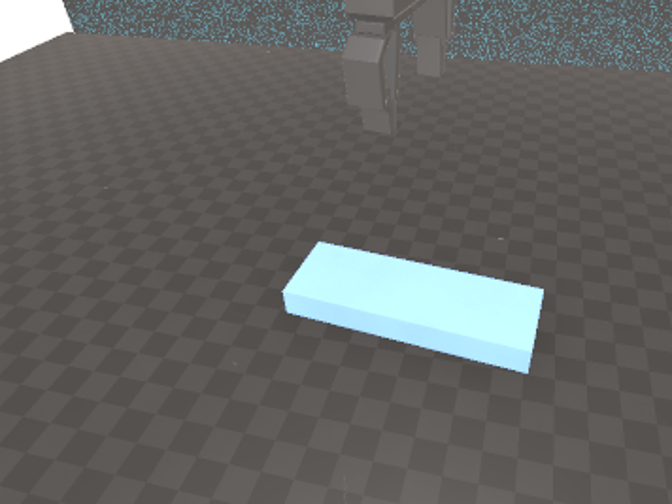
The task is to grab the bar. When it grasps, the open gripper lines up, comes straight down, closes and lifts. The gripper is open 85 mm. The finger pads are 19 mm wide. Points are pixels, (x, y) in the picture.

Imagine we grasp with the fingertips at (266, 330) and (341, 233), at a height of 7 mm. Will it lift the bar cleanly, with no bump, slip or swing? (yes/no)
yes
